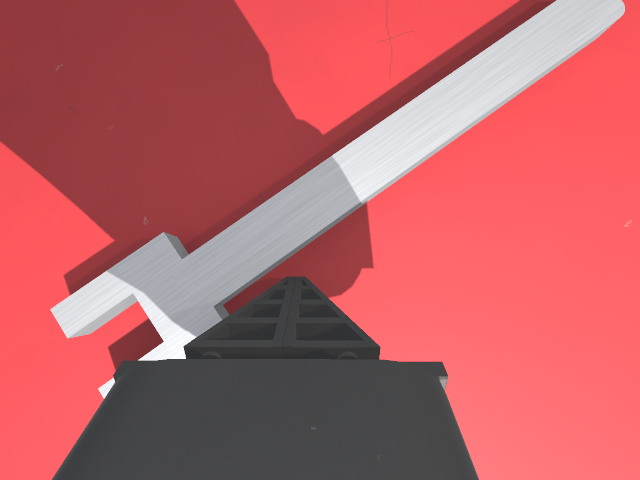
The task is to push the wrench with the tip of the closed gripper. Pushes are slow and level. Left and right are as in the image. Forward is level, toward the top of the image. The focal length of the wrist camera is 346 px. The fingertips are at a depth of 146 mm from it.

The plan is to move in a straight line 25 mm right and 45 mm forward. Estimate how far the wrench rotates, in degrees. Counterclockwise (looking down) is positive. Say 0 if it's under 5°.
0

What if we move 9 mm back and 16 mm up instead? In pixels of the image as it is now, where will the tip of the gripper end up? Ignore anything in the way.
[292, 306]

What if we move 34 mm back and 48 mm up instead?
[282, 405]
